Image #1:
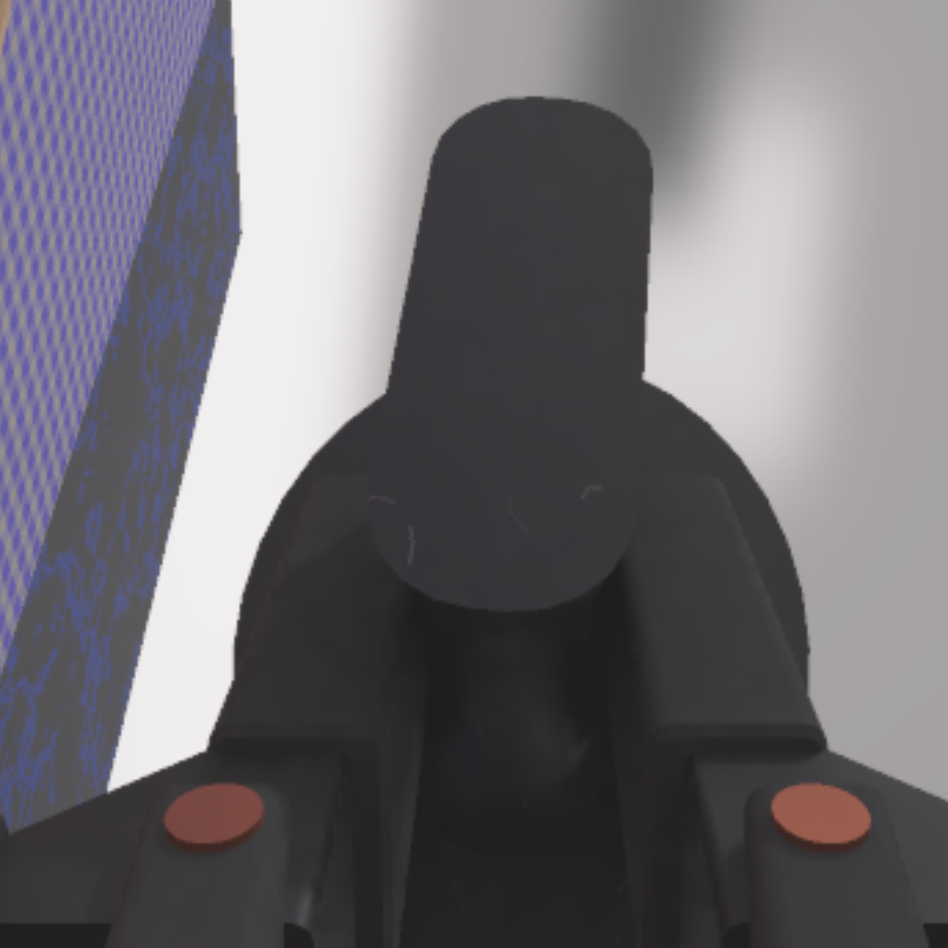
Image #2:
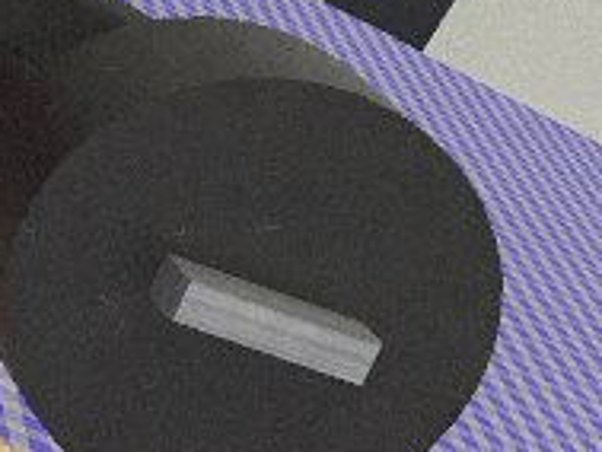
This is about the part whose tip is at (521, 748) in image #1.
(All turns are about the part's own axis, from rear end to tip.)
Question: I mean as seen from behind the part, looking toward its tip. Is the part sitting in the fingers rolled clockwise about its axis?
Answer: Yes
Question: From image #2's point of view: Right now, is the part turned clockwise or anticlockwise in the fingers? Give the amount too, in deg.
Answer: Anticlockwise, 6°
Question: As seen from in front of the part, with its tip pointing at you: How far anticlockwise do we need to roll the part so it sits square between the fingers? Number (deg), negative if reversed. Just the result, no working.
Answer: -6
